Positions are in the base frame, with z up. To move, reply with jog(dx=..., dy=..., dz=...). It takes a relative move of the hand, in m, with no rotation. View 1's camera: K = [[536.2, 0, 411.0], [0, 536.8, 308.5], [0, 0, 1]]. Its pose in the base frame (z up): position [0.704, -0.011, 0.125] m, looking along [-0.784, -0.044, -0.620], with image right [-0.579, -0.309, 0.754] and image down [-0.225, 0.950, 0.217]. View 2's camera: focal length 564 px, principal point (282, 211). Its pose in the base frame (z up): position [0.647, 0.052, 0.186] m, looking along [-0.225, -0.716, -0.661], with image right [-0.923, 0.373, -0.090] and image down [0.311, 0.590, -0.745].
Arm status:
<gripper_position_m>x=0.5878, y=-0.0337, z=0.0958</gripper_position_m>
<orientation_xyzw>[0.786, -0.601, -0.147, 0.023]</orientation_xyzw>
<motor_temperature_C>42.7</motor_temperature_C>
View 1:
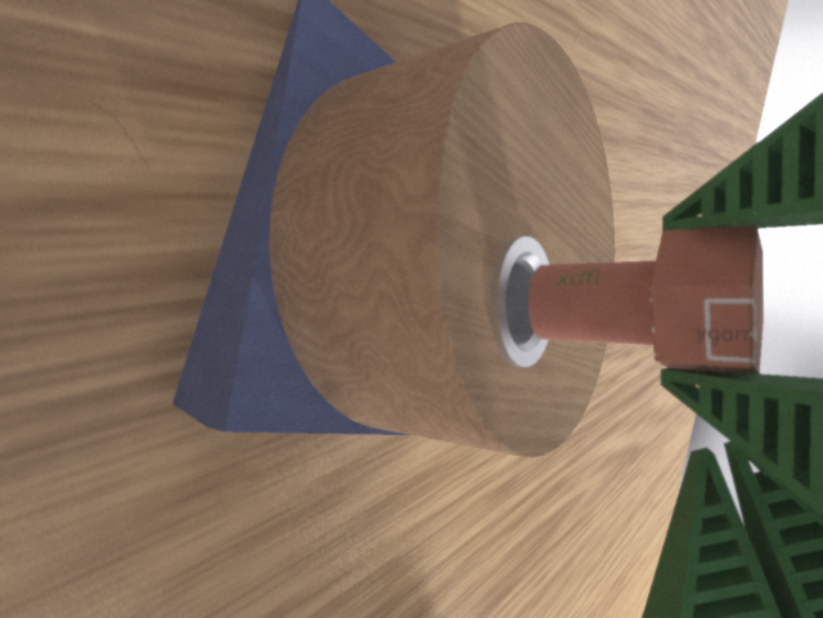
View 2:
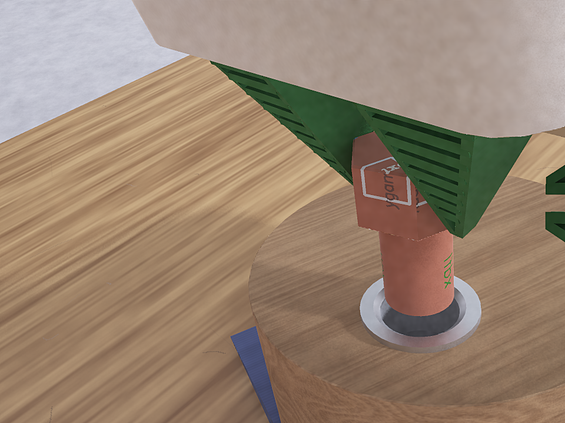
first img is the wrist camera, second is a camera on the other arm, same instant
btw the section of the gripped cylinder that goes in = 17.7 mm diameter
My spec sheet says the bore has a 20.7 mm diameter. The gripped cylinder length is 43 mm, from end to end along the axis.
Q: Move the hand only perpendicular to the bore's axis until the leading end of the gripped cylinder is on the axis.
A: jog(dx=0.0003, dy=0.0001, dz=0.0000)
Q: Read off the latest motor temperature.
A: 42.7 C
